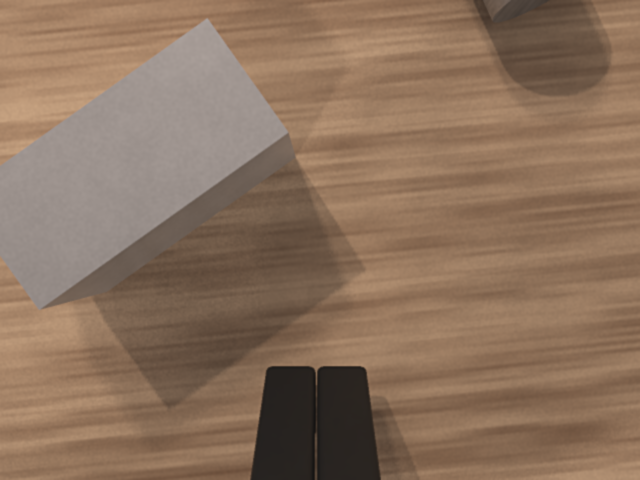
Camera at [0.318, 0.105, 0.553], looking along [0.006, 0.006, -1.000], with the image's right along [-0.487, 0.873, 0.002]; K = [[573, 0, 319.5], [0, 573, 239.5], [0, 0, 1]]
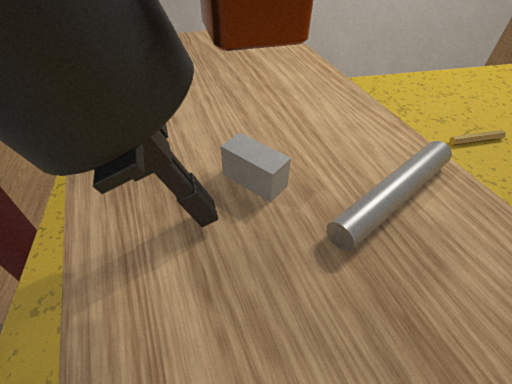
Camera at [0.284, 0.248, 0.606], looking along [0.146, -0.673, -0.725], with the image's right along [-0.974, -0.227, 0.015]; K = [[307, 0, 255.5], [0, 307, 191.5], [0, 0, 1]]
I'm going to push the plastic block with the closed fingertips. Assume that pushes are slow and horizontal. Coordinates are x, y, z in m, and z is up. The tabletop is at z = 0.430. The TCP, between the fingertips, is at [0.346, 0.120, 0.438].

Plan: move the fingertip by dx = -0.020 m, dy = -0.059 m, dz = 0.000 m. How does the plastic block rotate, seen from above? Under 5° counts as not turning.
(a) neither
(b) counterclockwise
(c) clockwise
c
